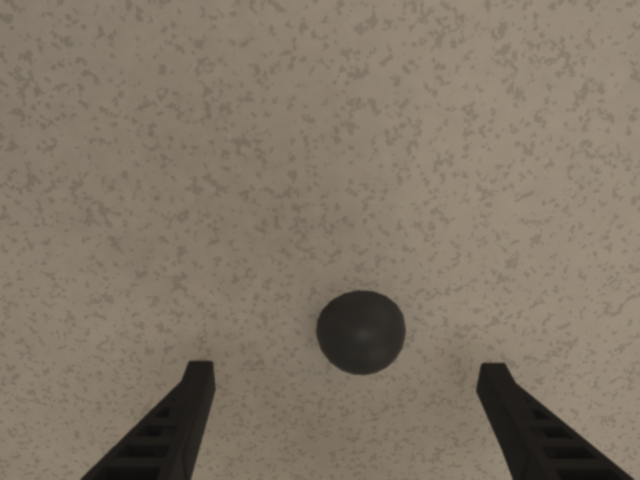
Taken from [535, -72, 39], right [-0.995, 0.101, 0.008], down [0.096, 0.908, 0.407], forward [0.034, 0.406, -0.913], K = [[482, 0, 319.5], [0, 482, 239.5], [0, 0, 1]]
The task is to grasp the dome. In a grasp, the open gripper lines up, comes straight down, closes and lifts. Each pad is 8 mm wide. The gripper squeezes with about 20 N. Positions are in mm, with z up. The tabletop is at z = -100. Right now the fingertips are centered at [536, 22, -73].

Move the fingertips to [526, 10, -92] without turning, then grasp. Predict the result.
It slips out as the fingers close.

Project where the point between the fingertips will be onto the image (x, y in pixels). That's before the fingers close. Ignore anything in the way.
[371, 304]

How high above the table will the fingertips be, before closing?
8 mm
